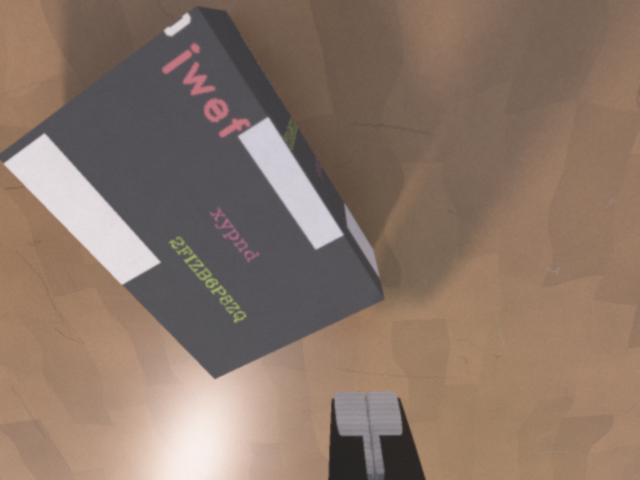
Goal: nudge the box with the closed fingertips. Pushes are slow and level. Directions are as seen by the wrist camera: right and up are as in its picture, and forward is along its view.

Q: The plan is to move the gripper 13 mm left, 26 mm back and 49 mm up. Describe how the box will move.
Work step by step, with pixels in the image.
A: The push goes from (364, 405) to (315, 211).
In the image, it goes mostly up.
The center of mass is at (219, 211). Projected to the push's height, it's at (213, 223).
The push's line passes right of the center of mass.
Pushing up, right of the center of mass, turns it counterclockwise.
Answer: It slides, and turns counterclockwise by about 30° (seen from above).

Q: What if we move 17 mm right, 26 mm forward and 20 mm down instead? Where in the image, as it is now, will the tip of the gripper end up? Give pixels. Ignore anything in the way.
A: (407, 435)
